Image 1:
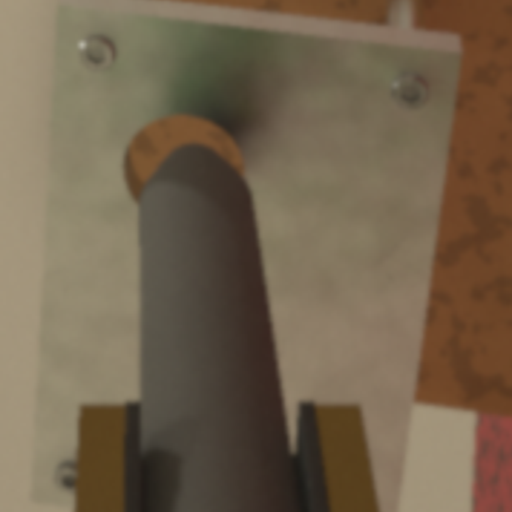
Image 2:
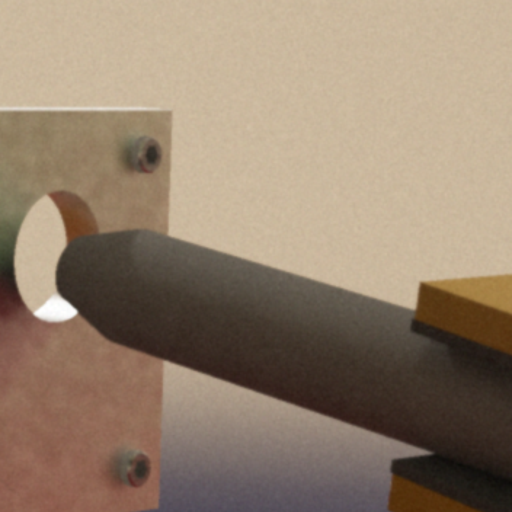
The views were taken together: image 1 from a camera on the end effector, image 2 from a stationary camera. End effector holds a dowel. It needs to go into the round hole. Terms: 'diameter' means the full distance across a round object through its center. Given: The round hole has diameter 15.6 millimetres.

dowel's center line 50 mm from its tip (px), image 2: (433, 383)
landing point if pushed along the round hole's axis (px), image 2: (65, 267)

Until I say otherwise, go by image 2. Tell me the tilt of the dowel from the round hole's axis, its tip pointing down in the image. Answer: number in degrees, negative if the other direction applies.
-9

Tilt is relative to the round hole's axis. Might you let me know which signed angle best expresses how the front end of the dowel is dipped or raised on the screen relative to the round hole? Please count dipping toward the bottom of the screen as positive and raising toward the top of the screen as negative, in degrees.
-9°
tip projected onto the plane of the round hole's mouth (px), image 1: (195, 164)
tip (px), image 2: (78, 269)
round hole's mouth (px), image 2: (58, 256)
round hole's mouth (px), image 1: (183, 171)
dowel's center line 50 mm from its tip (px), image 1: (215, 449)

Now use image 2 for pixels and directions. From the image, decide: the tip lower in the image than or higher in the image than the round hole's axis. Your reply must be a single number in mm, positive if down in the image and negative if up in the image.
1

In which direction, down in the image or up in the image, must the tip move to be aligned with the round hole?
up

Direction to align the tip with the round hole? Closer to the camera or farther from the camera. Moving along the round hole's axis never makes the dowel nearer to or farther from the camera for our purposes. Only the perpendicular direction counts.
closer

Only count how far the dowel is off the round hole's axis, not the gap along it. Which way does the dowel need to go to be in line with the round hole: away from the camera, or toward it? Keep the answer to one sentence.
It needs to go toward the camera.
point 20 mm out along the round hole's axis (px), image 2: (192, 271)
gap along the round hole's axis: 2 mm
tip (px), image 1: (193, 172)

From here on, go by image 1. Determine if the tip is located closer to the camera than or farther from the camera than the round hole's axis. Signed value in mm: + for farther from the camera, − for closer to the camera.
-1

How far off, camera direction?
1 mm too close to the camera.
